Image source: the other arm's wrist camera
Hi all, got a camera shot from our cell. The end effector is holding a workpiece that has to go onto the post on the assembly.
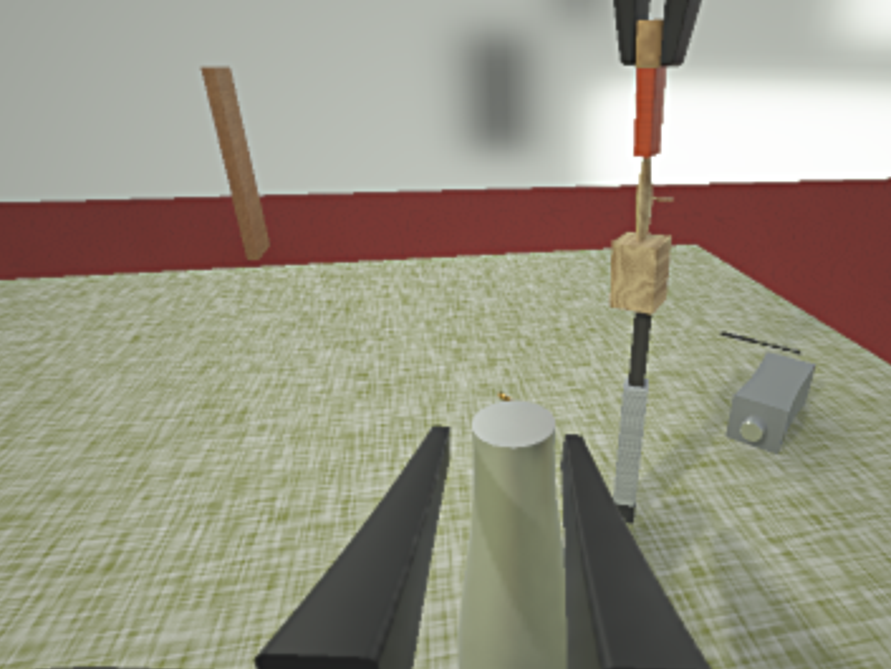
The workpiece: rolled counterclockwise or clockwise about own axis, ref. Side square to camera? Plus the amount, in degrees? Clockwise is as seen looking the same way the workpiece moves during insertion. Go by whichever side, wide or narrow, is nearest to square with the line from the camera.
clockwise, 18.7°

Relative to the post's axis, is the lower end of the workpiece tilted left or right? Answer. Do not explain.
right

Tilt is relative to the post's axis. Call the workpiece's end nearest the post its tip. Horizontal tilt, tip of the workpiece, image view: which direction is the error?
Right

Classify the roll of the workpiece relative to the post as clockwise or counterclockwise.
clockwise

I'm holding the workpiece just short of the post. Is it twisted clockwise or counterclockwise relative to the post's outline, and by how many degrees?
Clockwise, 16.9 degrees.

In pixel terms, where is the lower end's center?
(638, 303)

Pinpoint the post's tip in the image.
(643, 311)

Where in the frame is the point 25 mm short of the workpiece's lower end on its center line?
(642, 236)

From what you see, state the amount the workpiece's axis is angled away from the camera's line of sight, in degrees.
68.7°

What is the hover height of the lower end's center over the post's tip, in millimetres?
3 mm

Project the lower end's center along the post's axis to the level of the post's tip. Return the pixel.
(637, 311)

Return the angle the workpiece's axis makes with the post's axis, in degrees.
2.0°
